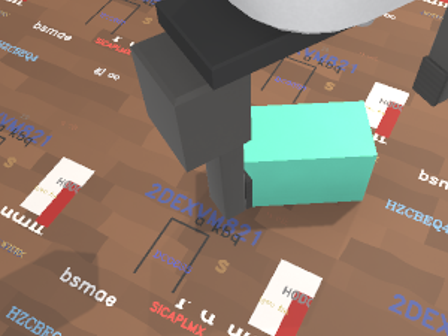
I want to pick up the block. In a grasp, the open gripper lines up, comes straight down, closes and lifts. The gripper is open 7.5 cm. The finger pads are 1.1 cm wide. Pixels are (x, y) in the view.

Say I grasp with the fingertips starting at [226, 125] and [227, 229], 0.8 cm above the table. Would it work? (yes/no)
yes
